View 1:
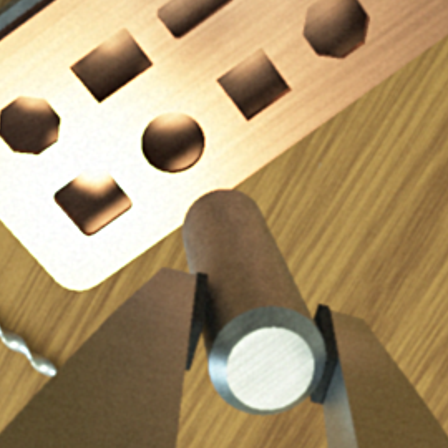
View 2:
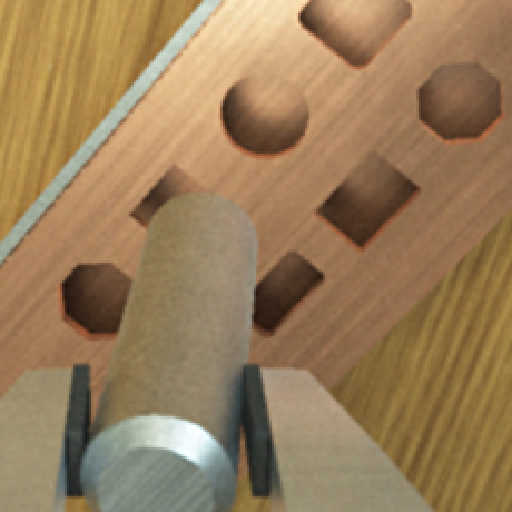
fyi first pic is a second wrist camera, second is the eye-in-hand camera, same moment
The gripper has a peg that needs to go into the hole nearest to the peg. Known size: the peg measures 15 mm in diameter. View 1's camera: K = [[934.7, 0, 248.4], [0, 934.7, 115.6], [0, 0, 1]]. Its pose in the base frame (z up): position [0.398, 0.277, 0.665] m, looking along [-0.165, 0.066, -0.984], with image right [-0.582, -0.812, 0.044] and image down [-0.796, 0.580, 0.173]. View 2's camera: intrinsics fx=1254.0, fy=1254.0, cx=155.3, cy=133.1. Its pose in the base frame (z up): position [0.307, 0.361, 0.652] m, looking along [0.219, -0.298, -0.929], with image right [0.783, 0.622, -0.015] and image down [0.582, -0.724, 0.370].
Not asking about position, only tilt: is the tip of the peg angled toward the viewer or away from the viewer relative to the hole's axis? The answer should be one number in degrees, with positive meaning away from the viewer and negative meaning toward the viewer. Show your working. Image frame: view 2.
If it were straight, the peg would be seen about 21° from end-on
It's seen about 26° from end-on
Its tail end leans 26 - 21 = 5° away from the viewer, so its tip points toward the viewer
Final answer: -5
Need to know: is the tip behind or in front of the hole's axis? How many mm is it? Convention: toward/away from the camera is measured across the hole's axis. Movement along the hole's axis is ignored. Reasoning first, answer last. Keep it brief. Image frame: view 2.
View 2: tip at (203,237), hole at (264,116)
View 1: tip at (221,224), hole at (173,143)
Let g be the gap along the axis, d the offset away from view 2's camera, and s the offset to the right in view 2
s ≈ -3.9 mm
In view 2 it looks 17.8 mm out along the axis: 0.26 g + 0.96 d + 0.03 s = 17.8
In view 1 it looks 16.3 mm out along the axis: 0.34 g - 0.73 d - 0.6 s = 16.3
Solving: g = 51.3 mm, d = 4.8 mm
Final answer: 4.8 mm behind
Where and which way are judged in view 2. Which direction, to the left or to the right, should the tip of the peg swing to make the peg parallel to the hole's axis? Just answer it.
right
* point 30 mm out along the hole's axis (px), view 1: (182,191)
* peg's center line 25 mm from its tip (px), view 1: (239,275)
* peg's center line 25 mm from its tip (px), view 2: (186,329)
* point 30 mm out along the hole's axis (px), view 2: (251,167)
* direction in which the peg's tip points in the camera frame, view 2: [0.11, -0.36, 0.93]
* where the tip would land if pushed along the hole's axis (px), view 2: (235,135)
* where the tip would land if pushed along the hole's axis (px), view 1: (197,133)
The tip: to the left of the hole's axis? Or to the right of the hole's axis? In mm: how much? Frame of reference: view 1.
6.0 mm right
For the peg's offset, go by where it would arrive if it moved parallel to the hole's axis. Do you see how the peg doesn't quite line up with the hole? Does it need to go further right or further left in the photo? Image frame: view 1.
It needs to go further left.
